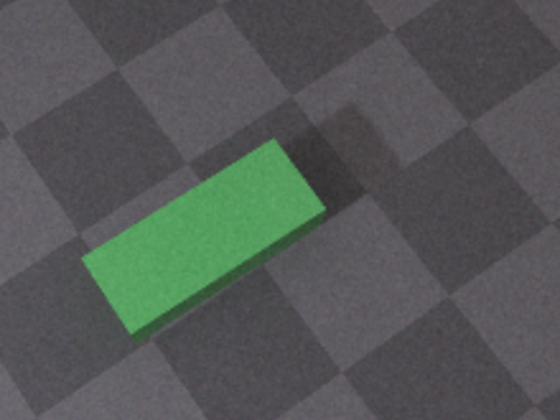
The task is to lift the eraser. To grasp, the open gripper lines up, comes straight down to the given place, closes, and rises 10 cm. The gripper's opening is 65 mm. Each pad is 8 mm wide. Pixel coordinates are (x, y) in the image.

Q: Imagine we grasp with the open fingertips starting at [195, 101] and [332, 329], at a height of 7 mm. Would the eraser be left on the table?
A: No
